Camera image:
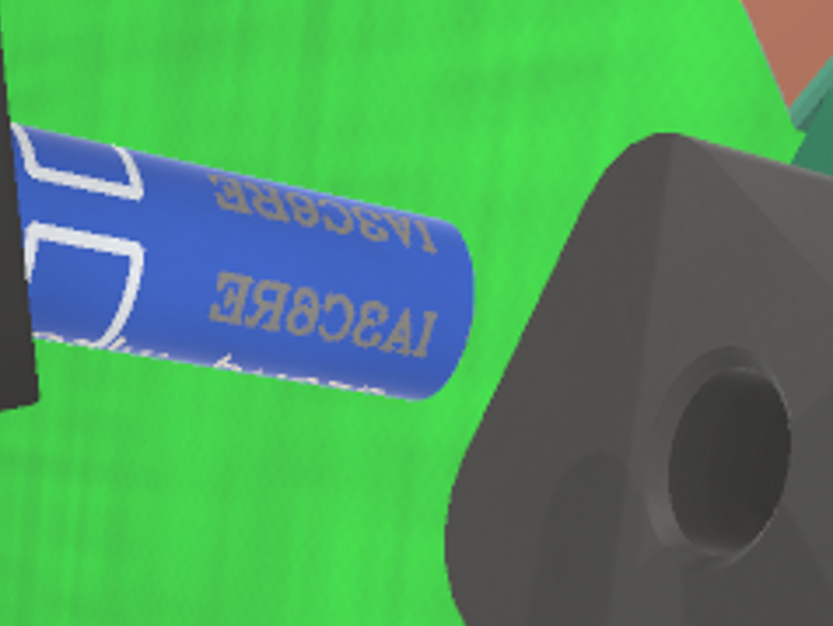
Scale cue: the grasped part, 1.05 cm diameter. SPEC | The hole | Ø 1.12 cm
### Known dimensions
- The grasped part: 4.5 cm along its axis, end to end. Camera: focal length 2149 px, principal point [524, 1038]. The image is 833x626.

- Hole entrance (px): [714, 459]
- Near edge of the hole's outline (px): [775, 472]
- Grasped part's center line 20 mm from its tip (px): [124, 252]
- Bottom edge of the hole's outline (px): [696, 551]
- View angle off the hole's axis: 49 deg
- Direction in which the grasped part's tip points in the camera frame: [0.81, -0.03, 0.58]
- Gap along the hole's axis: 14.9 mm
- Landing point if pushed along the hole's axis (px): [622, 350]
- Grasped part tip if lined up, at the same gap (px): [519, 427]
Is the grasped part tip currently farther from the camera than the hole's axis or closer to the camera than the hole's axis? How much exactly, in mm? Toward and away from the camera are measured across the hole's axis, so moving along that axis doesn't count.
Farther, 11.0 mm
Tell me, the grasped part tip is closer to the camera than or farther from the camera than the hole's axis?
Farther
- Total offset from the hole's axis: 12.3 mm
